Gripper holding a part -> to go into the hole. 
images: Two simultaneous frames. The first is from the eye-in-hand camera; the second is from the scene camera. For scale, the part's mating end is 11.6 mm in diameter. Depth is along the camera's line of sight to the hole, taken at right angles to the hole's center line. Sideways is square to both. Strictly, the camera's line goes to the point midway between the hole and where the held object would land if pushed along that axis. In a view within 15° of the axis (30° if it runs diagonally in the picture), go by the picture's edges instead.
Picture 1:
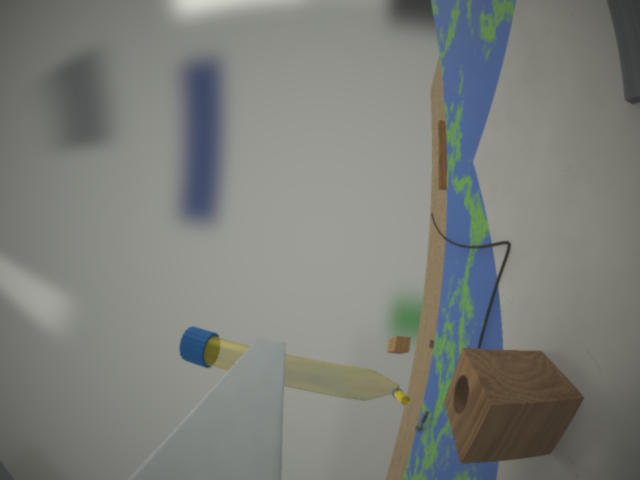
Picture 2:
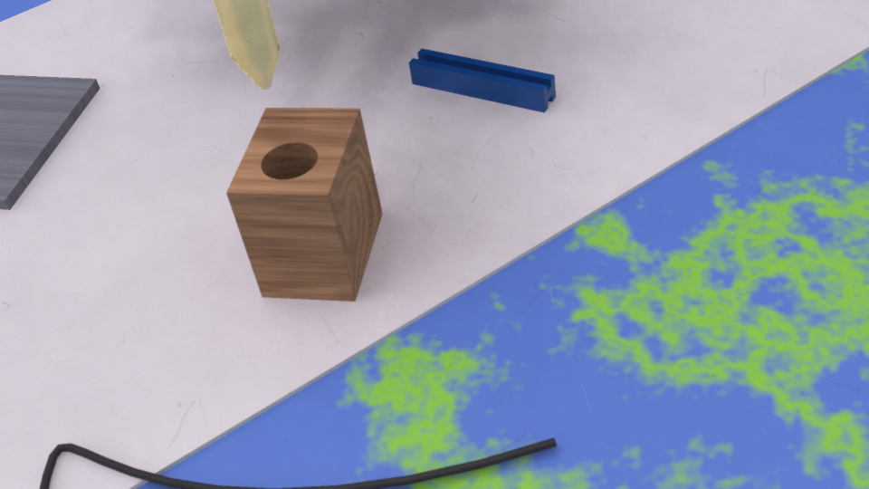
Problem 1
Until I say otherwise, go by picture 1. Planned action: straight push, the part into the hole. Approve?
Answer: Yes. It's lined up and straight, so guide it straight in.
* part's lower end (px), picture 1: (398, 388)
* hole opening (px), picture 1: (460, 394)
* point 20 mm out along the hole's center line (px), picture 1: (407, 391)
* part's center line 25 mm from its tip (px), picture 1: (327, 378)
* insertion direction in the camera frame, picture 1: [0.98, 0.13, -0.17]
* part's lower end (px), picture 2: (265, 86)
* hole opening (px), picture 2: (289, 160)
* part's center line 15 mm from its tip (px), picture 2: (250, 32)
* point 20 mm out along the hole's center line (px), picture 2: (271, 96)
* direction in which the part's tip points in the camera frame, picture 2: [0.13, 0.72, 0.69]
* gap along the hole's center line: 23.5 mm
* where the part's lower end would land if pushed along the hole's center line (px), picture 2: (287, 162)
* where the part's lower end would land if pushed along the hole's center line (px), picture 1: (460, 392)
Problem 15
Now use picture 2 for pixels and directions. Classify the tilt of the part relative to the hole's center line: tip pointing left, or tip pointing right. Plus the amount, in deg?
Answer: 0 degrees
